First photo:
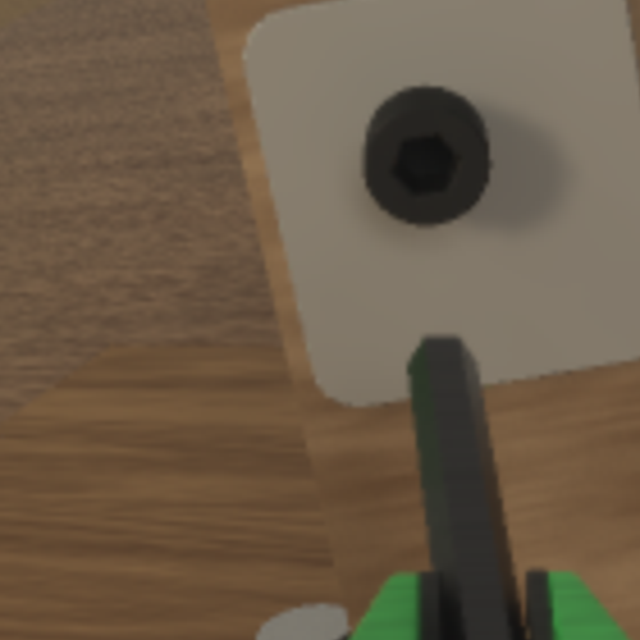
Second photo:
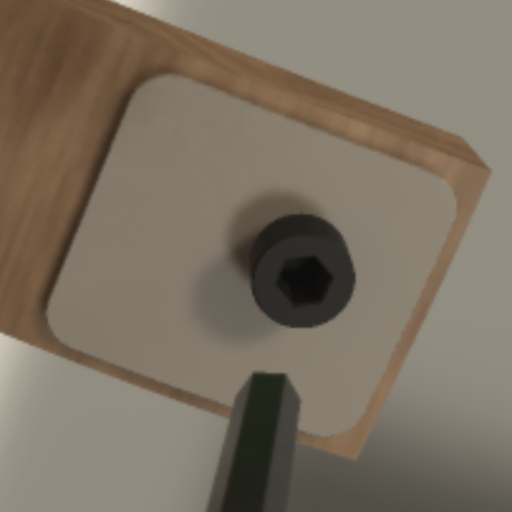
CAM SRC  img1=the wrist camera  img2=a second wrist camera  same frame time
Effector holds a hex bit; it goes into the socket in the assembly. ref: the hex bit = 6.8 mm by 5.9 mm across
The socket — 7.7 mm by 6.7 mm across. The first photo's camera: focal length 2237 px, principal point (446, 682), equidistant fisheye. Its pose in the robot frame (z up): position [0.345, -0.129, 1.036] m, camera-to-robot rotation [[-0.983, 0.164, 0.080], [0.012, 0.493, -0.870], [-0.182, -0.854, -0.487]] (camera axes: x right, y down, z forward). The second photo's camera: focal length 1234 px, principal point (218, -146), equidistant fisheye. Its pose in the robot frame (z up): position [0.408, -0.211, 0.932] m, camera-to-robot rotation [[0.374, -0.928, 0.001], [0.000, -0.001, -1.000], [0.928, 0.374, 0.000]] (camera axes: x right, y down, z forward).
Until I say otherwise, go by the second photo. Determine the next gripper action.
Tilt the hex bit's rear end 7 deg to the right, pivoting on its leading end. Roll it 10 deg anticlockwise, as seen from its rear end. Move the hex bit 6.1 mm to the right and 3.6 mm away from the viewer. Then push it straight in.
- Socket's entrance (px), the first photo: (426, 166)
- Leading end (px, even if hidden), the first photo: (441, 361)
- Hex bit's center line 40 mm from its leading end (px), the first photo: (475, 584)
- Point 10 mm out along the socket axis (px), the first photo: (427, 192)
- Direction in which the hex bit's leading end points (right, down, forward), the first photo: [-0.07, -0.58, 0.81]
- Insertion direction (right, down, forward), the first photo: [-0.01, -0.49, 0.87]
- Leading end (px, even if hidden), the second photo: (268, 396)
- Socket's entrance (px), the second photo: (303, 281)
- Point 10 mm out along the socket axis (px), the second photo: (308, 307)
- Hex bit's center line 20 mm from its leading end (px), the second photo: (251, 486)
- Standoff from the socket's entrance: 43.6 mm
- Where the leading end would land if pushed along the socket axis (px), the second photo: (256, 264)
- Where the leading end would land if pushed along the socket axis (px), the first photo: (437, 224)

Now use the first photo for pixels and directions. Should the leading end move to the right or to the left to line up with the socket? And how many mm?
Left, 1.1 mm

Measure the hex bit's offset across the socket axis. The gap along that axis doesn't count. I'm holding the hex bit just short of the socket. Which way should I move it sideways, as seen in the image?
Left.

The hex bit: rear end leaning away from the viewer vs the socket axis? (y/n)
Yes

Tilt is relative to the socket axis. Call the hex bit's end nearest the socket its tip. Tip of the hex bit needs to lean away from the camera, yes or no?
Yes
